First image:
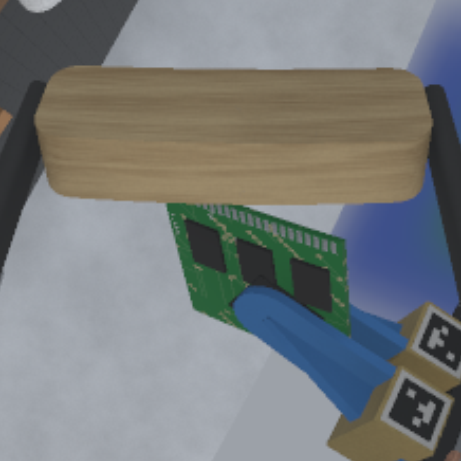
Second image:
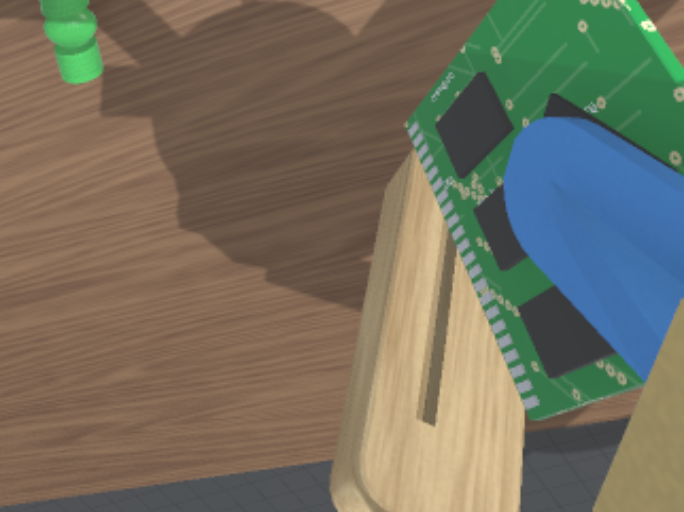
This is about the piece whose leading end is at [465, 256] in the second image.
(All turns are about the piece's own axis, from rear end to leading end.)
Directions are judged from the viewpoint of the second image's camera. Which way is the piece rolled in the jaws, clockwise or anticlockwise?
Anticlockwise
